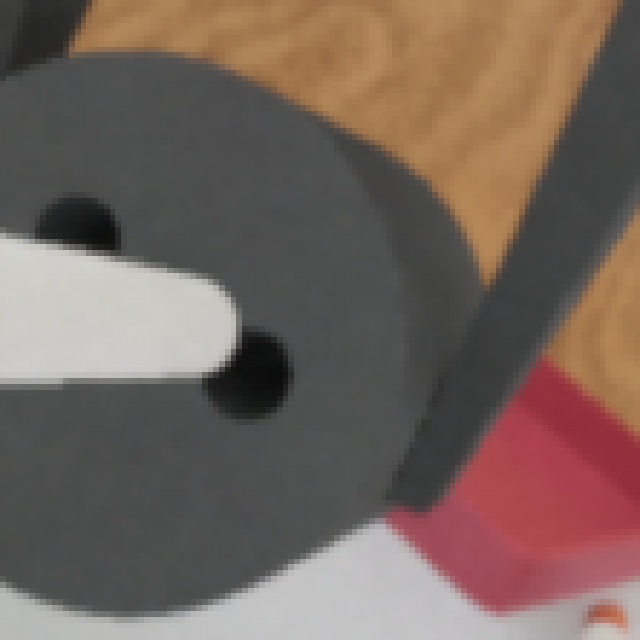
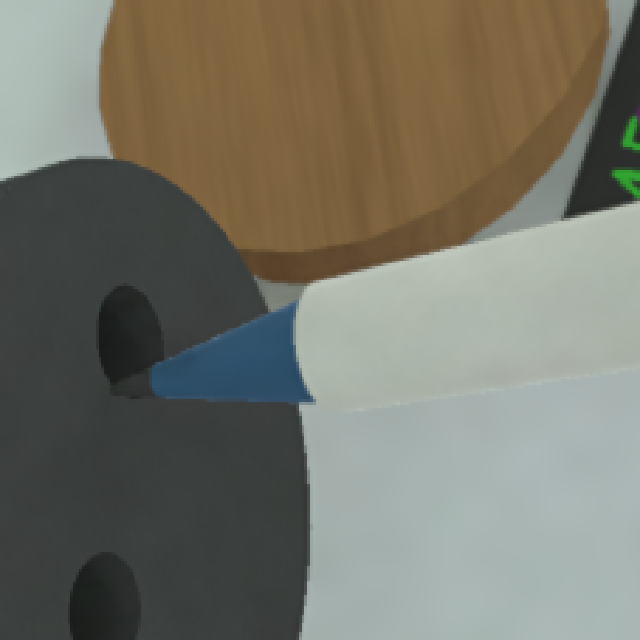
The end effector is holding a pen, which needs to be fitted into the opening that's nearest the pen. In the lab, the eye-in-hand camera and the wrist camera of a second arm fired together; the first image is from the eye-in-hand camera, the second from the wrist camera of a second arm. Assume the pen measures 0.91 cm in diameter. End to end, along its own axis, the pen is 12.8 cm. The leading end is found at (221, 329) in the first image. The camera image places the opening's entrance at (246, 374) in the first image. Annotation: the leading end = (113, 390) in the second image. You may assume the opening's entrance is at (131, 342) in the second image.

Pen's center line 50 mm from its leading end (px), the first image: (119, 320)
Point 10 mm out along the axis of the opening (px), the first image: (224, 376)
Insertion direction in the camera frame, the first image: [0.34, 0.01, 0.94]
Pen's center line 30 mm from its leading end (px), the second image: (495, 314)
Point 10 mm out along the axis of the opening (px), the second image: (237, 324)
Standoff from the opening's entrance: 0 mm
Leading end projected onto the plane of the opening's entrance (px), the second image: (111, 390)
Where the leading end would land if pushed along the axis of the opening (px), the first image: (221, 329)
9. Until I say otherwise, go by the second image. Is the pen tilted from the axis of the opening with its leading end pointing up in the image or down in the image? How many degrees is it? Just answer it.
Down, 3.0°
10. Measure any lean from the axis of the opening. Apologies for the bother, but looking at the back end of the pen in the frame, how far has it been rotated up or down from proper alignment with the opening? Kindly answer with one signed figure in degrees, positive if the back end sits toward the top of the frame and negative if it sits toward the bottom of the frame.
+3.0°
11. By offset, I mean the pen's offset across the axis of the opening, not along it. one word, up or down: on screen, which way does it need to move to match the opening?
up
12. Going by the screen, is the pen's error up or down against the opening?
The error is down on the screen.
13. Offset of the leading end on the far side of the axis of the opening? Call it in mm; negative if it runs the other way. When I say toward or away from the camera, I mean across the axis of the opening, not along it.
-4
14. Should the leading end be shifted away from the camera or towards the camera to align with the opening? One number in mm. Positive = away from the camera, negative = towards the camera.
4
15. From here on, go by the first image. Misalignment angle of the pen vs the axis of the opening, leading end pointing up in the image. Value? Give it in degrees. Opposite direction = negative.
-0.9
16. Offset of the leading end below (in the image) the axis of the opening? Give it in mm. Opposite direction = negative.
-4
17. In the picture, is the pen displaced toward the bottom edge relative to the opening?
No
